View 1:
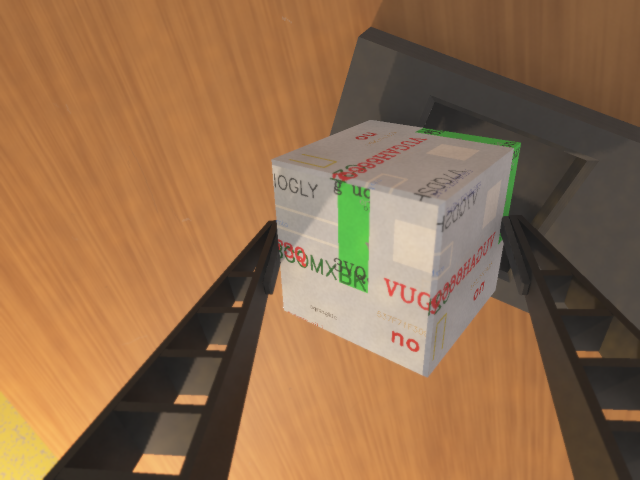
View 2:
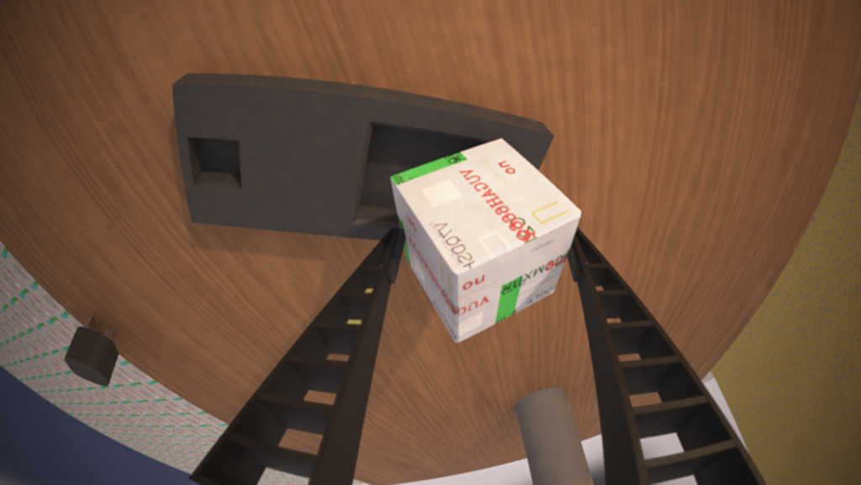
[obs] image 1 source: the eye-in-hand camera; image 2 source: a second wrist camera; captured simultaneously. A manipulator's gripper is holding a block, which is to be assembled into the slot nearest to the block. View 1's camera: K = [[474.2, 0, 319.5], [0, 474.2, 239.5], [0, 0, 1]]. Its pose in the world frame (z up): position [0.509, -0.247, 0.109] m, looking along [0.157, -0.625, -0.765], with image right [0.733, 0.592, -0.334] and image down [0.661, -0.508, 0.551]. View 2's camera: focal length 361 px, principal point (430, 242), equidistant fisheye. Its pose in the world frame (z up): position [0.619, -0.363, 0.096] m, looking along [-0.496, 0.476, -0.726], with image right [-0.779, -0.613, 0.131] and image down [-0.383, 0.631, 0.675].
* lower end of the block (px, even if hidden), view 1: (433, 202)
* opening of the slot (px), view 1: (473, 197)
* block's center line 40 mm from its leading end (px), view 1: (359, 258)
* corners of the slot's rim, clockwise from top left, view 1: (433, 103), (588, 163), (507, 276), (382, 223)
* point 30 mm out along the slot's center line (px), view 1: (463, 251)
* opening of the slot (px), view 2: (419, 184)
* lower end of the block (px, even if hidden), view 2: (450, 200)
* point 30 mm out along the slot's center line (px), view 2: (428, 231)
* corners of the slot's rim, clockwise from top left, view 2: (372, 126), (487, 145), (455, 231), (357, 221)
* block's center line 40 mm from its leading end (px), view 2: (506, 272)
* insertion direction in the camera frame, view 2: [-0.13, -0.67, 0.73]
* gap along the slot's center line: 10.5 mm
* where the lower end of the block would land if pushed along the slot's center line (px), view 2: (445, 185)
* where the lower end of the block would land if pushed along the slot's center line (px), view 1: (438, 186)
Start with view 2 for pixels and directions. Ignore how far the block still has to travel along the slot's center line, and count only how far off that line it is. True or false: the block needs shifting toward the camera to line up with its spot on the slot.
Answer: True
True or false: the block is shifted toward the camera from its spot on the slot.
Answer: False
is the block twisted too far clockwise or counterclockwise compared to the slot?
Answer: counterclockwise
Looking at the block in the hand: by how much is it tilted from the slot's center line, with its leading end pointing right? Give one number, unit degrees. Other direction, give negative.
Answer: -17
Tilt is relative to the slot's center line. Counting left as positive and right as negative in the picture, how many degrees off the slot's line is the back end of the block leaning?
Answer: -17°
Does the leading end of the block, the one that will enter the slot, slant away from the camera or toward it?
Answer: toward
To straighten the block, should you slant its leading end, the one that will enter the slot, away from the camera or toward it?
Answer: away
